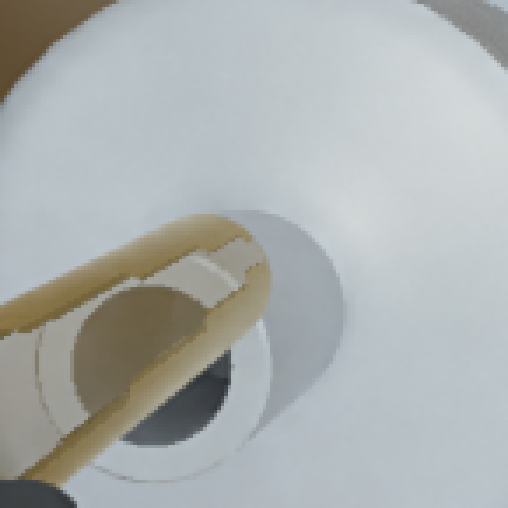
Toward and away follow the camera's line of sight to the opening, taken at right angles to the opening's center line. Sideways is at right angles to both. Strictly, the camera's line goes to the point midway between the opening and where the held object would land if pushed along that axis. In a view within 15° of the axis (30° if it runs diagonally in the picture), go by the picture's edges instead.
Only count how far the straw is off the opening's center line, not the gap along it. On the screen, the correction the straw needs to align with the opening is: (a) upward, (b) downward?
(b) downward

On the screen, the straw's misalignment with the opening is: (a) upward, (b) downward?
(a) upward

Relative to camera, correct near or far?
Far

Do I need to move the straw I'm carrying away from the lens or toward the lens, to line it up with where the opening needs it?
I need to move it away from the lens.

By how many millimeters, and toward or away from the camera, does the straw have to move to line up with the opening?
12.6 mm away from the camera.

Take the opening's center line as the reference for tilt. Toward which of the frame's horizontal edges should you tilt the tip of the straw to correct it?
Toward the bottom edge

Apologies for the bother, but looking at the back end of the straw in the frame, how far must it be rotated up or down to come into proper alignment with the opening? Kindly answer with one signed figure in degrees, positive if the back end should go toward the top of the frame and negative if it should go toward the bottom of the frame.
+2°
